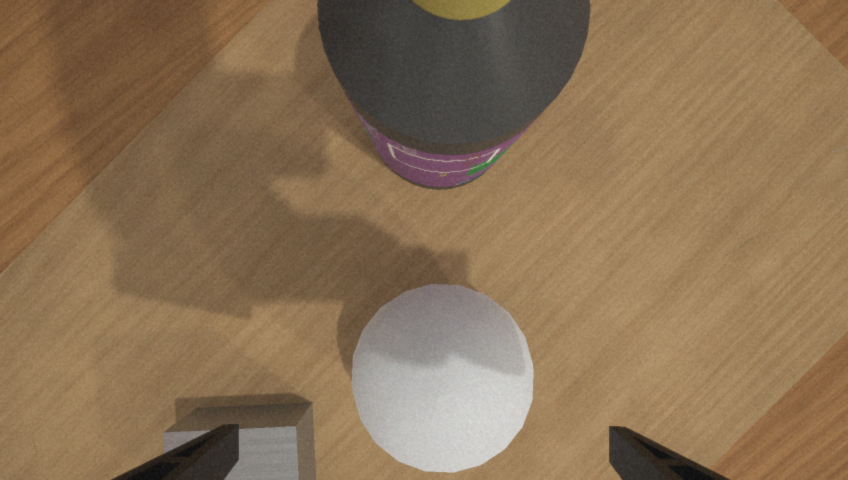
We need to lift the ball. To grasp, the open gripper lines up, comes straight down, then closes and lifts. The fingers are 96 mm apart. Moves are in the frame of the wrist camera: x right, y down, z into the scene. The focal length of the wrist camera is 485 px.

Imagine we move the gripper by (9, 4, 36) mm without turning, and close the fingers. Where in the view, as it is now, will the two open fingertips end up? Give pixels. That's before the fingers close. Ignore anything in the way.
(307, 408) and (594, 409)

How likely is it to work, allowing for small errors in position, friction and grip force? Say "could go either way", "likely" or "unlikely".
unlikely

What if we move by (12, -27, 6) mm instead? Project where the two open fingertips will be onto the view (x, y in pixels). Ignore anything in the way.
(291, 334) and (644, 336)

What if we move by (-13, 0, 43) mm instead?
(248, 390) and (524, 392)

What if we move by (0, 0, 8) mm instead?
(249, 430) and (598, 432)

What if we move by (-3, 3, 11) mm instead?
(243, 434) and (583, 436)

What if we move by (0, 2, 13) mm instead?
(256, 430) and (591, 431)

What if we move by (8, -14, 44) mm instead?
(310, 349) and (584, 350)
